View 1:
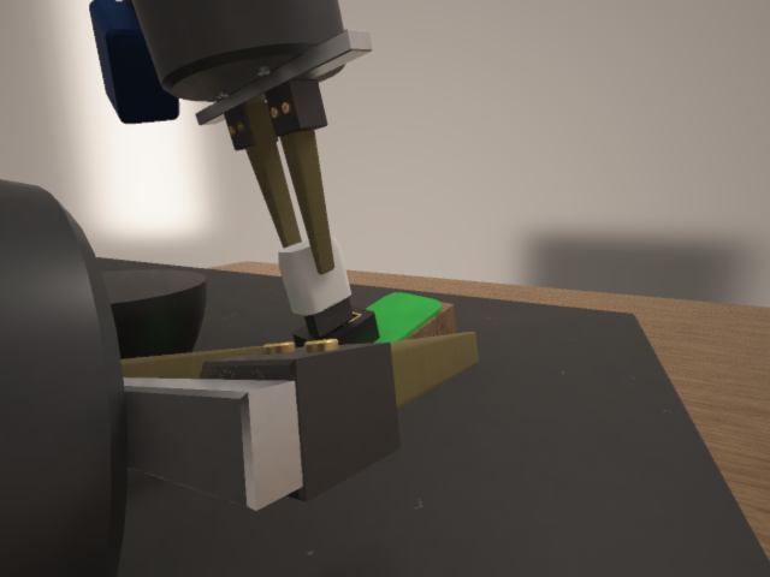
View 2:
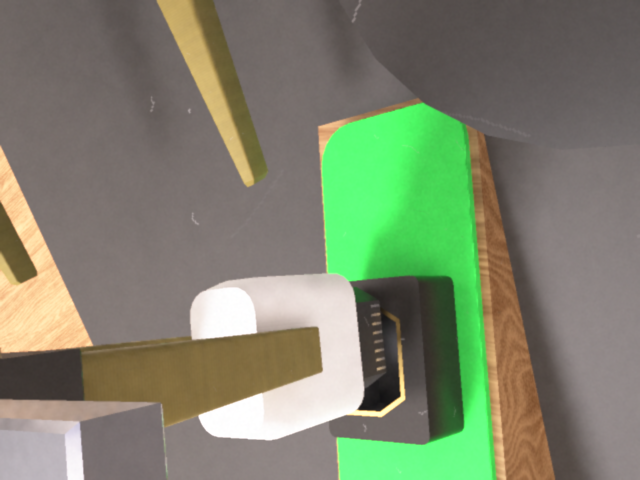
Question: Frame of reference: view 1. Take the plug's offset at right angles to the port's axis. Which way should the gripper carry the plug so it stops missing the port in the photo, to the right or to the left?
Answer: It should carry it to the right.
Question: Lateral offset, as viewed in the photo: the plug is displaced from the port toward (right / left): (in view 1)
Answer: Left
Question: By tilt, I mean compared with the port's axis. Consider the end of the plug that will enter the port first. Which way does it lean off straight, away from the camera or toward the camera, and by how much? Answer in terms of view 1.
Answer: Toward the camera, 5°
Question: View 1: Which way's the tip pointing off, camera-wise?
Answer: Toward the camera.
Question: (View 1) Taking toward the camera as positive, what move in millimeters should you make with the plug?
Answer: -5 mm
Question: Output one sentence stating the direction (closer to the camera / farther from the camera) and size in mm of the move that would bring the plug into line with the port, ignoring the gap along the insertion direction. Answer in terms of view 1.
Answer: Move it 5 mm farther from the camera.
